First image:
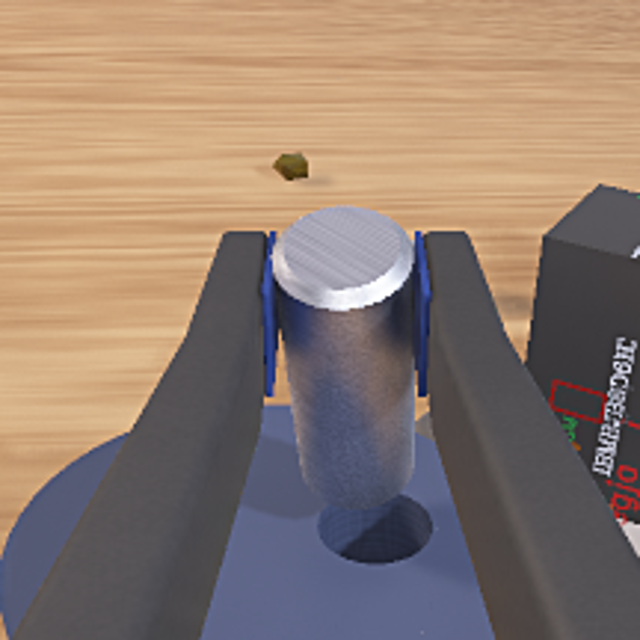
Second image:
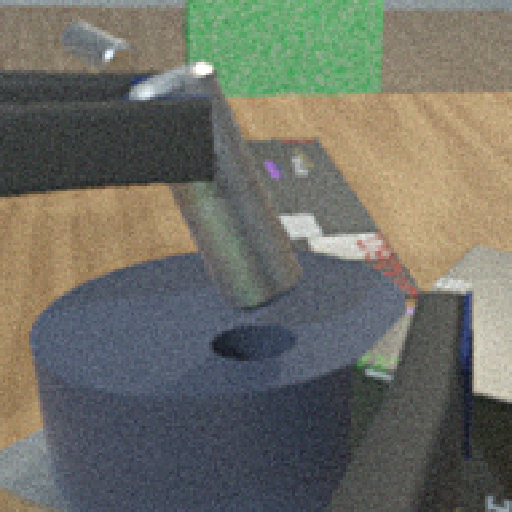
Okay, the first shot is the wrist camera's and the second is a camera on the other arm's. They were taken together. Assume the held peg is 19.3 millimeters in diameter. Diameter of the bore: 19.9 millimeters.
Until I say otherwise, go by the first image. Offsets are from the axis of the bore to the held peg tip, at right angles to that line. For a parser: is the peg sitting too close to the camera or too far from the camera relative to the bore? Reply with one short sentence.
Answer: It is too far from the camera.
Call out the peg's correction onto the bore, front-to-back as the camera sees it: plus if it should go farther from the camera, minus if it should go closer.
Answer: -3.3 mm
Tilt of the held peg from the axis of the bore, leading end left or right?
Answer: Right
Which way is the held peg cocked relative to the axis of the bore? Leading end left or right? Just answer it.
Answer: Right
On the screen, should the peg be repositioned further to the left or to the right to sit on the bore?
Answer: It should be repositioned further to the right.
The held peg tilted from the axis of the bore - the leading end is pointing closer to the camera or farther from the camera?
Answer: Farther
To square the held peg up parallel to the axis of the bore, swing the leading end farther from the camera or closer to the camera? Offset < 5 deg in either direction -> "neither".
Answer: Closer
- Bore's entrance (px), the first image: (375, 525)
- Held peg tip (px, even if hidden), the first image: (358, 466)
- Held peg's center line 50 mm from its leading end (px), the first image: (342, 264)
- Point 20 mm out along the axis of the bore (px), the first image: (377, 432)
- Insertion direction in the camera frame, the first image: [0.00, 0.91, 0.41]
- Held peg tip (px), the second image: (266, 294)
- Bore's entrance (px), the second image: (254, 341)
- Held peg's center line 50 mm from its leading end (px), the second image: (174, 91)
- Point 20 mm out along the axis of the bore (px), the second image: (247, 260)
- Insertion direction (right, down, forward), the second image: [-0.01, 0.93, 0.36]
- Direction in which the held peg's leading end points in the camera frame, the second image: [0.32, 0.88, 0.35]
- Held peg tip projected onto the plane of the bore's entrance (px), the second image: (269, 335)
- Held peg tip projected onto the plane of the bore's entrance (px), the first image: (357, 513)
